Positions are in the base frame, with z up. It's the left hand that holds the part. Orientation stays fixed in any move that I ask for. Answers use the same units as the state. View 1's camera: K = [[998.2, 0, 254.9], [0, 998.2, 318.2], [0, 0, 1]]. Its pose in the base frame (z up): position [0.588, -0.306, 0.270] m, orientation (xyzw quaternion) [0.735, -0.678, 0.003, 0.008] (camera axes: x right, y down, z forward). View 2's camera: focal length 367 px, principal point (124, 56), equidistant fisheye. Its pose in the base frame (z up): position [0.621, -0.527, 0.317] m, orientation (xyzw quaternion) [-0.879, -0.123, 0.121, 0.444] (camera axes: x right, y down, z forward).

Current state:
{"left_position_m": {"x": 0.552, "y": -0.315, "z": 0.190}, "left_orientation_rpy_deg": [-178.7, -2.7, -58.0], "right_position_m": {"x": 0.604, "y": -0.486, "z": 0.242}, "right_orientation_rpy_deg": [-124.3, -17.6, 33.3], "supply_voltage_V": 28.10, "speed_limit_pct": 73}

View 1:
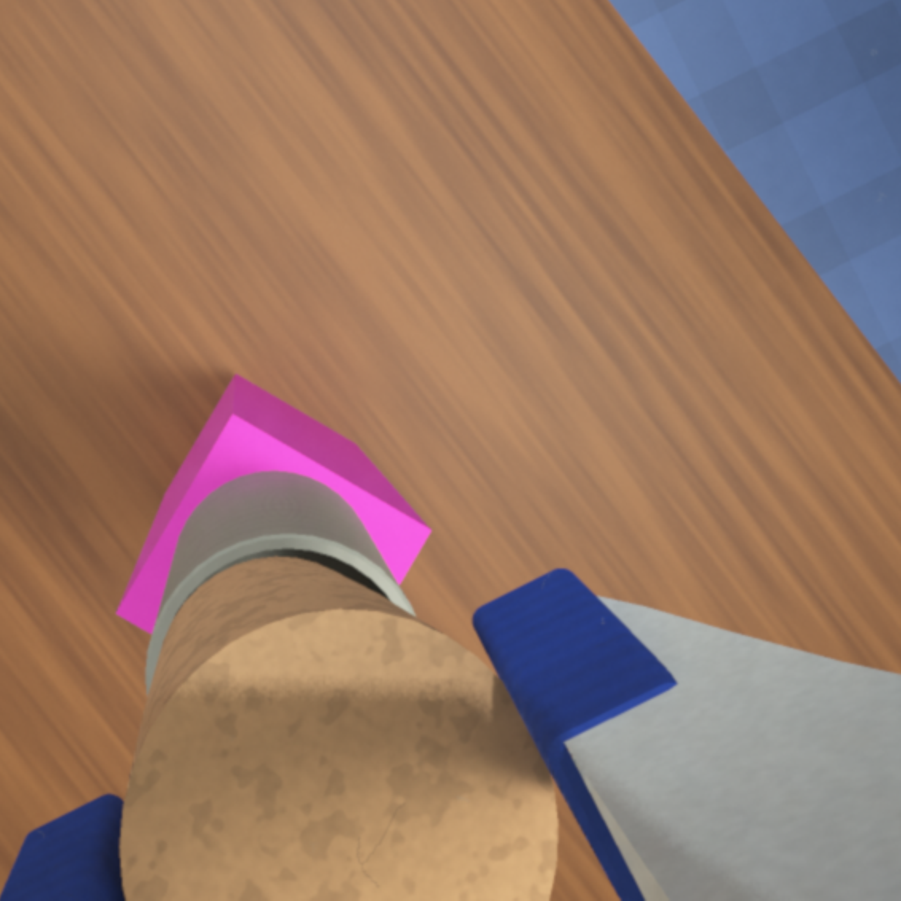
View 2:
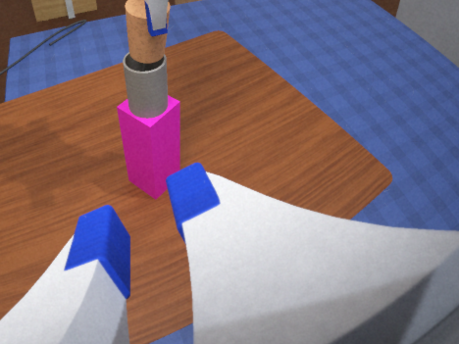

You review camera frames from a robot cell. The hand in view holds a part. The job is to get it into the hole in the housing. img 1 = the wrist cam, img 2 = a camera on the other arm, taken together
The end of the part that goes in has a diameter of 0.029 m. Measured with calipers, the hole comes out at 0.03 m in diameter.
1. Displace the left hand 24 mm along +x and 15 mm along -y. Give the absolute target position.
{"x": 0.576, "y": -0.330, "z": 0.190}
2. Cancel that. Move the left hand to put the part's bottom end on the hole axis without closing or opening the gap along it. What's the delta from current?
{"x": -0.002, "y": -0.002, "z": 0.000}
